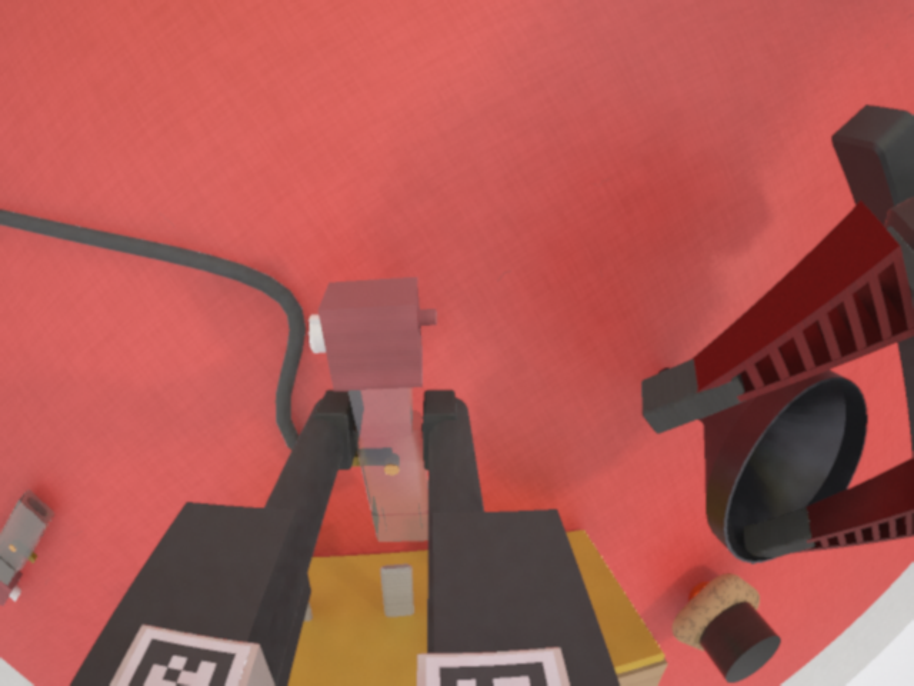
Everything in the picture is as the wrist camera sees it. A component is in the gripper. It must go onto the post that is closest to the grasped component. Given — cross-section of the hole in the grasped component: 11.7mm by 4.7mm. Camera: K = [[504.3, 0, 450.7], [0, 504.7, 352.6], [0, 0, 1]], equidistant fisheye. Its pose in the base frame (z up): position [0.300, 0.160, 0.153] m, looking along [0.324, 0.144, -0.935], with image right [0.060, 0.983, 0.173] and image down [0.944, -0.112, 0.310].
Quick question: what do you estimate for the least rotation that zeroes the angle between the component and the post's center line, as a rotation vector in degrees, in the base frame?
[-1, -15, -5]
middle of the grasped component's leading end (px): (404, 529)
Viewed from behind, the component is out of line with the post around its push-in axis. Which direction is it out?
Clockwise
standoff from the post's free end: 15.4 mm
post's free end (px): (395, 566)
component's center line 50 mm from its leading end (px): (385, 412)
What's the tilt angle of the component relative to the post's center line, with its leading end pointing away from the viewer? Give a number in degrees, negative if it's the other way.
14.9
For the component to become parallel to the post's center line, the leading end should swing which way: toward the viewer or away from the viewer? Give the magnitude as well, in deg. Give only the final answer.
toward, 14.9°
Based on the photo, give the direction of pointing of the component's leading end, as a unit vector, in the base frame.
[0.97, 0.02, -0.25]
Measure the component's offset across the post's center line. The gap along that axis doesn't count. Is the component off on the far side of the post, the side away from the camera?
Yes
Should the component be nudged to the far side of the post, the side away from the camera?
No
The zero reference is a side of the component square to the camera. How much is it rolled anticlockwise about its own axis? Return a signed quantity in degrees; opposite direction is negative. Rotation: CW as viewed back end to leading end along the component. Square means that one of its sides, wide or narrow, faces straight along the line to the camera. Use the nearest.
-9.0
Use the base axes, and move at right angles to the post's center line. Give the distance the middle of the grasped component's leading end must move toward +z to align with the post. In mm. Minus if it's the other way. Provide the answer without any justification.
0.9
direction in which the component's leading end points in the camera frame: [0.03, 0.83, 0.55]
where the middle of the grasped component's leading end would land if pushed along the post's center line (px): (406, 563)
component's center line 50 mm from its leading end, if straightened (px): (398, 387)
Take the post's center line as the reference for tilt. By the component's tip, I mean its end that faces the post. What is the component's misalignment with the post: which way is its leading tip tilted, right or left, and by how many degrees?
Right, 4.2 degrees
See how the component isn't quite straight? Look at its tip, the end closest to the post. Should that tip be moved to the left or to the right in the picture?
Left
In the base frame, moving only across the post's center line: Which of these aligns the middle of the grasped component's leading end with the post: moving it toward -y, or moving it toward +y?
-y
